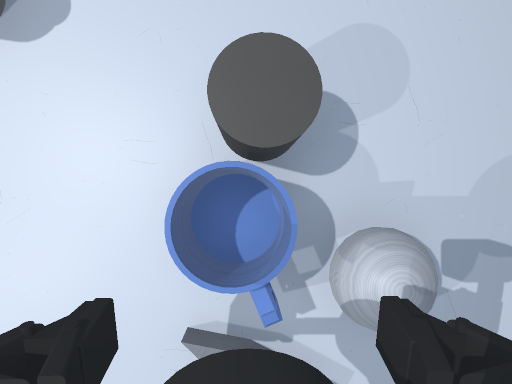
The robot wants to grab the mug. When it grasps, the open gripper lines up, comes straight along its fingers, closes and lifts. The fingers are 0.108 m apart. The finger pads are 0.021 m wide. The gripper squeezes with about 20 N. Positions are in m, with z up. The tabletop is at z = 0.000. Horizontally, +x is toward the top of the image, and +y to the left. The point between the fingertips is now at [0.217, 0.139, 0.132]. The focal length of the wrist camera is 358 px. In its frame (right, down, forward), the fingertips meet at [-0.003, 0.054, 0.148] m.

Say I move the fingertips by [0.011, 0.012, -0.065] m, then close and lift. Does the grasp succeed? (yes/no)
yes

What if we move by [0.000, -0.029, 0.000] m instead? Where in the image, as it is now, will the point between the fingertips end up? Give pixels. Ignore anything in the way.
[318, 322]

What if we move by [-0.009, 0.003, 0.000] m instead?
[240, 343]

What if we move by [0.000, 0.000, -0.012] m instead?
[248, 313]

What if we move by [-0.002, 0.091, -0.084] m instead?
[105, 279]

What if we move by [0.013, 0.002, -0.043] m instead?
[243, 268]

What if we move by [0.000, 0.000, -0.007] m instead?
[248, 317]

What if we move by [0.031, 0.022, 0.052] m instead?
[166, 275]
